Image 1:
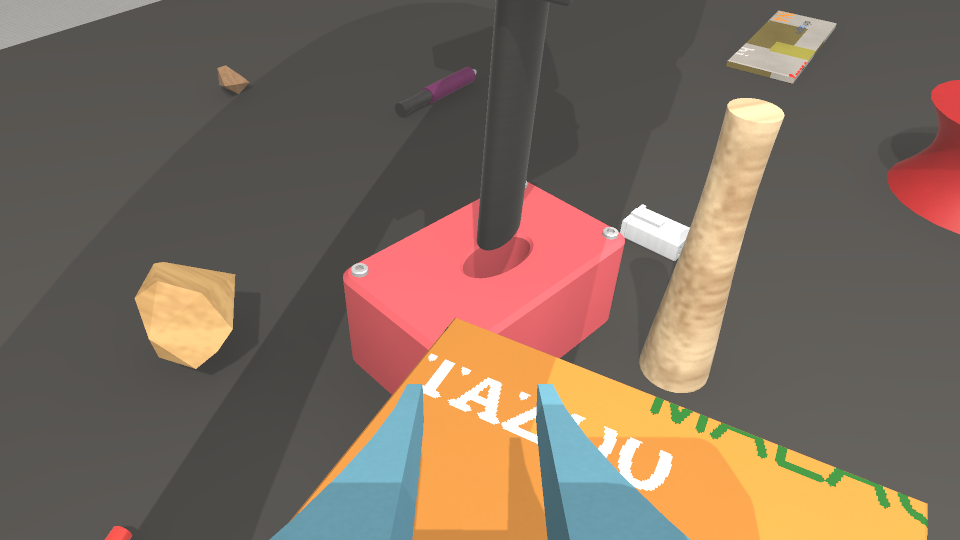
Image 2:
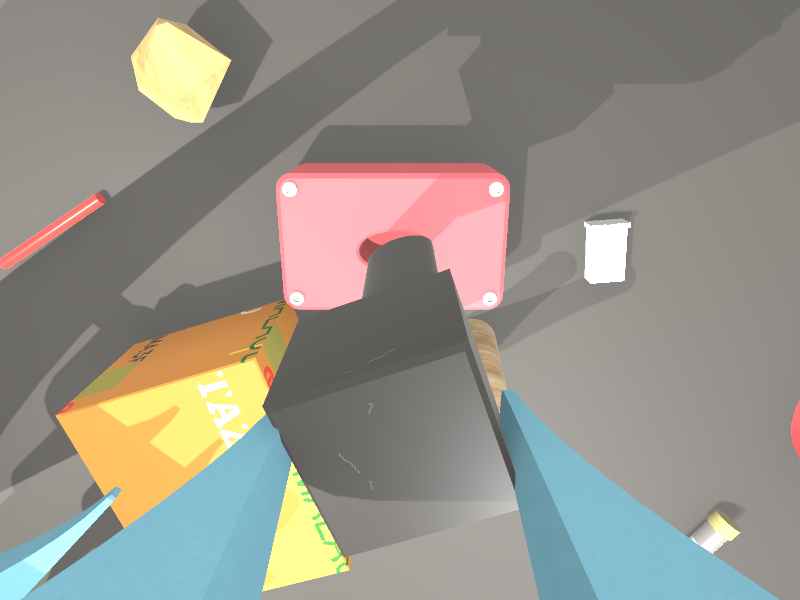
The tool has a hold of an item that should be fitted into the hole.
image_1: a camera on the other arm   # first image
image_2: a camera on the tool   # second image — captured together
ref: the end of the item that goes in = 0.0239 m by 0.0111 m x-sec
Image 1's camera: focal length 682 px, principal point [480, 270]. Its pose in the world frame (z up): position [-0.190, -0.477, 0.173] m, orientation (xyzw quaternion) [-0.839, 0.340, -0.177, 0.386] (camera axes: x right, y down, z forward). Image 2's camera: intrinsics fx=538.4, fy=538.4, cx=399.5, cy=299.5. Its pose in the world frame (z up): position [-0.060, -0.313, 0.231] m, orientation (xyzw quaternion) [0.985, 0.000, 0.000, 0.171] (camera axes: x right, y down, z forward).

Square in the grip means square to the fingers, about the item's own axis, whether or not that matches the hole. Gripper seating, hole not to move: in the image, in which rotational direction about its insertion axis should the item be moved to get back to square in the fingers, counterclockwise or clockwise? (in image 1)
Clockwise
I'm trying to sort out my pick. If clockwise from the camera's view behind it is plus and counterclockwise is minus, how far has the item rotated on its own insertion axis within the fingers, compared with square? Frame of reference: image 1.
-20°
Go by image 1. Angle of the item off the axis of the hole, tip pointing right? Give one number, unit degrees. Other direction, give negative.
-2
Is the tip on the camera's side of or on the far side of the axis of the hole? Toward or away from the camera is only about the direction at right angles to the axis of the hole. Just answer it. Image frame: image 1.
far side
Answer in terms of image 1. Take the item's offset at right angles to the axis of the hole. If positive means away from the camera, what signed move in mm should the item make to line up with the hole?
-2 mm
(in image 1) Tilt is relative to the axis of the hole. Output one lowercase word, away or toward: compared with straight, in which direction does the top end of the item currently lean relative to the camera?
toward
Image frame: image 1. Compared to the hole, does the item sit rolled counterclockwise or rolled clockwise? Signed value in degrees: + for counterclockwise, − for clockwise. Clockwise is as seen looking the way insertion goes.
20
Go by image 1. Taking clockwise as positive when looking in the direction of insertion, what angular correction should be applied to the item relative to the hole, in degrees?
20°
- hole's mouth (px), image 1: [497, 254]
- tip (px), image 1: [499, 228]
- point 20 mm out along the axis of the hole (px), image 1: [500, 202]
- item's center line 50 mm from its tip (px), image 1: [514, 81]
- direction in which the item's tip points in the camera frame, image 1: [-0.07, 0.75, 0.66]
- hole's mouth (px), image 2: [395, 251]
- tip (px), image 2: [400, 253]
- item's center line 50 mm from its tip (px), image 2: [400, 308]
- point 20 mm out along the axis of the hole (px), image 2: [395, 266]
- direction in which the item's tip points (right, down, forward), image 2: [0.00, -0.38, 0.93]
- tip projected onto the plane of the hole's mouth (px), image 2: [400, 247]
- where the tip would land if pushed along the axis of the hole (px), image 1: [497, 250]
